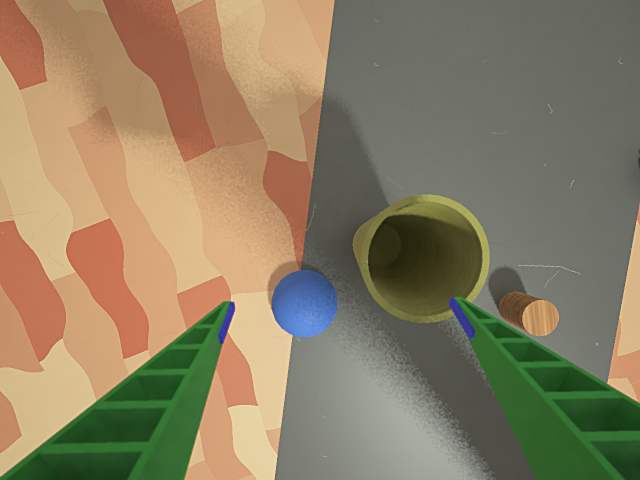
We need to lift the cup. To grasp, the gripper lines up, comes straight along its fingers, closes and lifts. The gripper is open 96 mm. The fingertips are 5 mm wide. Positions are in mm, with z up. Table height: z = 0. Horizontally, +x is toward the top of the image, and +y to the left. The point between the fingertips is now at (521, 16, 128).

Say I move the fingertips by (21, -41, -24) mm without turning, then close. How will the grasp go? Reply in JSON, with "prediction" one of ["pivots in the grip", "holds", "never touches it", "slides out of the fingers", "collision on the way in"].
{"prediction": "holds"}

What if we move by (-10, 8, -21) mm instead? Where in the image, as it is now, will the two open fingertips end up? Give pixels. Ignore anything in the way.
(231, 313) and (416, 310)

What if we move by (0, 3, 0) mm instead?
(229, 305) and (443, 301)

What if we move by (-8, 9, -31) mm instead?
(234, 304) and (406, 300)

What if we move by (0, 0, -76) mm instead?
(265, 275) and (400, 273)
